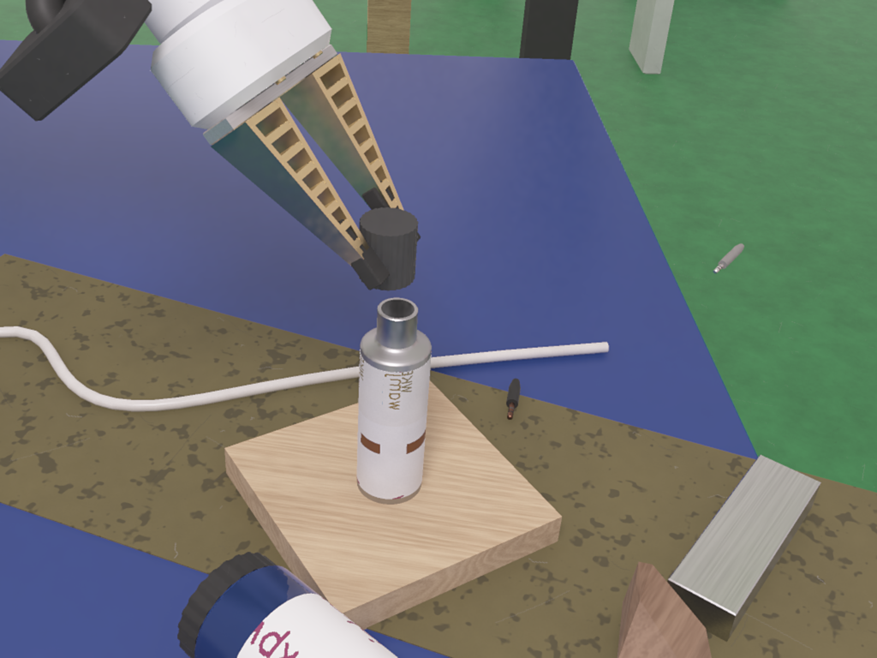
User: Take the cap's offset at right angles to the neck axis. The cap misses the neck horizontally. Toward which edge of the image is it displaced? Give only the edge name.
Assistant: left
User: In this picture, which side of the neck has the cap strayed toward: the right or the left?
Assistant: It has strayed toward the left.
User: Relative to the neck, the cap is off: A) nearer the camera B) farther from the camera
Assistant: B
